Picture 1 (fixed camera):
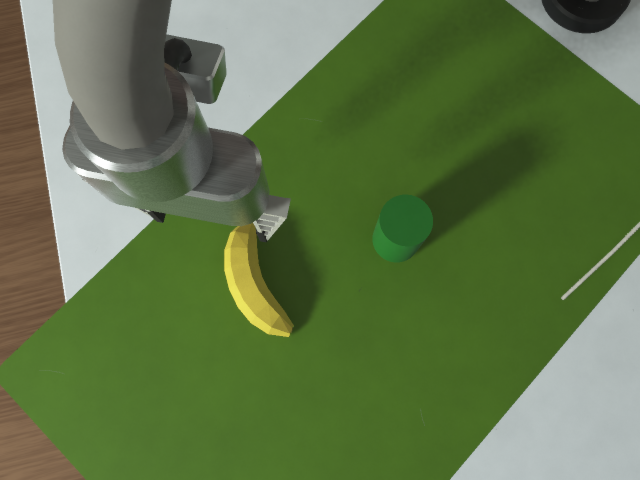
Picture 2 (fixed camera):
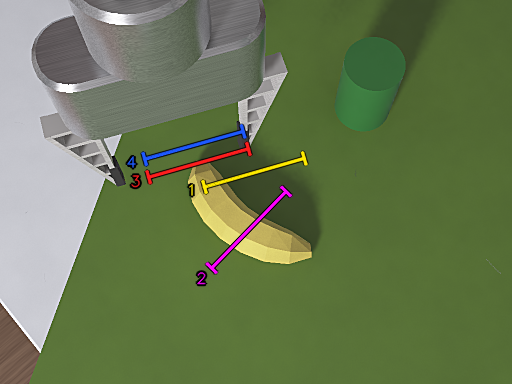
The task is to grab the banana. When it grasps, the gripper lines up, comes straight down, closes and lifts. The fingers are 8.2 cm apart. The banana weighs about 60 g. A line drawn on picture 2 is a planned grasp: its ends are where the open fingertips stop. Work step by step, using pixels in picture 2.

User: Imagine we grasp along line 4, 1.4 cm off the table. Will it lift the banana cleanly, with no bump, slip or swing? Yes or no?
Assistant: Open fingertips: [144, 159] and [243, 131]
Way in: clear.
Between the pads: nothing. They close 1.4 cm to the side of it.
Answer: No
